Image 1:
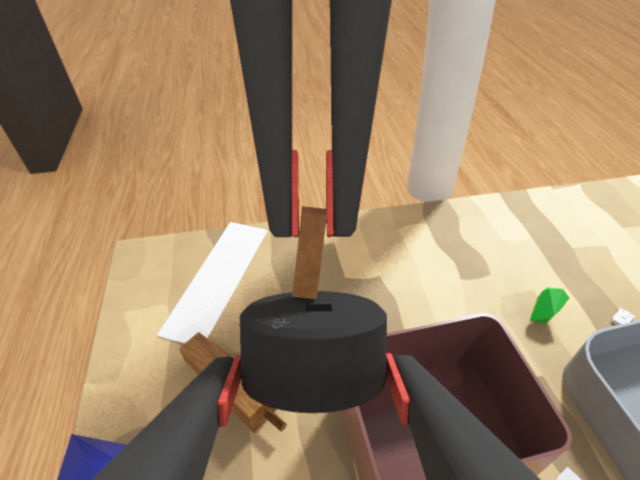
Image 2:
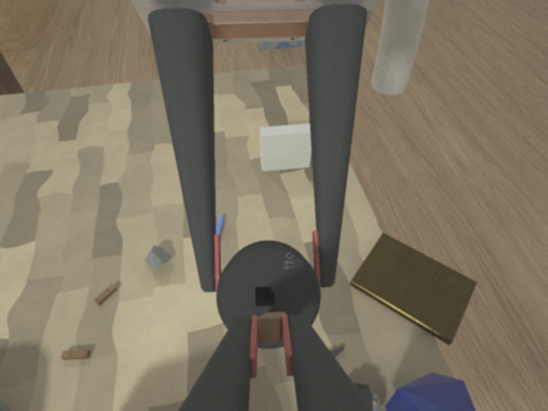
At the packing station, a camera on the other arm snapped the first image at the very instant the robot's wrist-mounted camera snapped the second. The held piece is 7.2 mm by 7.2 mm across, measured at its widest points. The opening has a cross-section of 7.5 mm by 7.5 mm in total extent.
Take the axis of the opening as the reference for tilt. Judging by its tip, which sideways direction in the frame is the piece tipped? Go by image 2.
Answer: Right
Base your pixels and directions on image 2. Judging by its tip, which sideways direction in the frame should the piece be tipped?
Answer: Left
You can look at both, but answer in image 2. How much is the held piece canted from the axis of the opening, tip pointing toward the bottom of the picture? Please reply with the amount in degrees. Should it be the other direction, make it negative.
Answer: 10.6
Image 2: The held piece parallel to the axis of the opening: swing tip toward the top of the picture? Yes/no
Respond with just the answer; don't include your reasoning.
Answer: yes
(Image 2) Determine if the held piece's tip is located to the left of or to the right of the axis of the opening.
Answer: right
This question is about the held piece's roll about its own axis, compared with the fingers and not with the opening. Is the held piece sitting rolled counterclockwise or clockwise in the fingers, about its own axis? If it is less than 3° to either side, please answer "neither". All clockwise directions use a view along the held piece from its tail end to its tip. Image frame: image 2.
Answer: neither
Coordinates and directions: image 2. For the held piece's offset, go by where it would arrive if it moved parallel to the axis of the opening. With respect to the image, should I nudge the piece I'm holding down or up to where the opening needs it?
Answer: up
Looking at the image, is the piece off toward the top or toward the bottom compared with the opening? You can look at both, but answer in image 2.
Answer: It's off toward the bottom of the image.
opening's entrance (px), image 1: (318, 307)
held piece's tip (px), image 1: (304, 292)
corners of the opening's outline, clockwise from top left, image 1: (305, 303), (331, 303), (332, 311), (304, 311)
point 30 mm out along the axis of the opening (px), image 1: (317, 200)
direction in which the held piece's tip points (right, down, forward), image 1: [-0.12, 0.94, 0.31]
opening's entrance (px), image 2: (264, 296)
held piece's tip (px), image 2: (276, 322)
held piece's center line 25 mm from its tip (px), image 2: (268, 330)
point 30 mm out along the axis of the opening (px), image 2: (264, 318)
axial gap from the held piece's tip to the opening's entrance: 1.9 mm
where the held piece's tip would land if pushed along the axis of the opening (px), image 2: (276, 320)
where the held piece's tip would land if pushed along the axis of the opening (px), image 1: (304, 298)
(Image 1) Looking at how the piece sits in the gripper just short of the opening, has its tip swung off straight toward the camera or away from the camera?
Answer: Its tip has swung 10.9° away from the camera.
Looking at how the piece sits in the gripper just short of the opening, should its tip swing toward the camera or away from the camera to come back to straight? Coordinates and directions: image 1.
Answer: Its tip should swing 10.9° toward the camera.
